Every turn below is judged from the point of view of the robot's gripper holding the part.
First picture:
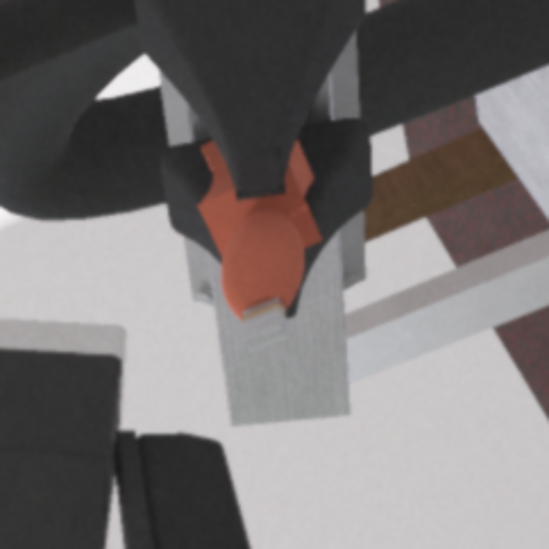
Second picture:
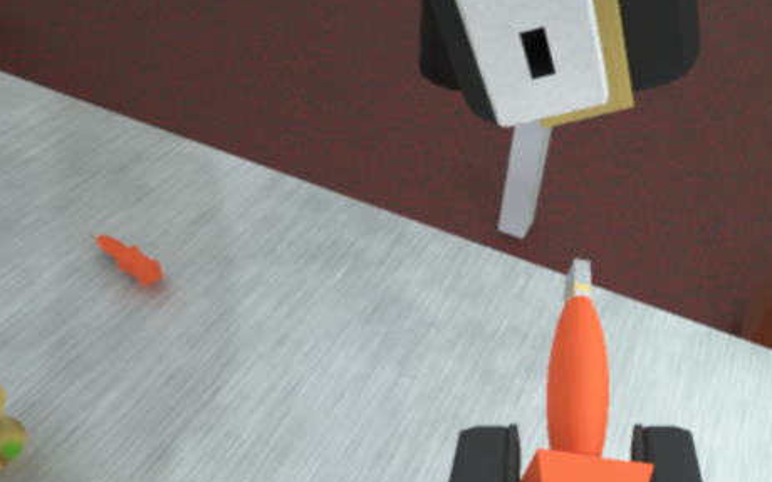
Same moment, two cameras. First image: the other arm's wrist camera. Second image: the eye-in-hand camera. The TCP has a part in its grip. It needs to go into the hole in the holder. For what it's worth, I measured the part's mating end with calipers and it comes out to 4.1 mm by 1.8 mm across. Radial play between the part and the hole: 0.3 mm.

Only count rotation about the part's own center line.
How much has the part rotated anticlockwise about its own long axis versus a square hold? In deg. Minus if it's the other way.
-17
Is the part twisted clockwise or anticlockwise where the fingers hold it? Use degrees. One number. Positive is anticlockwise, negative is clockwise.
-17
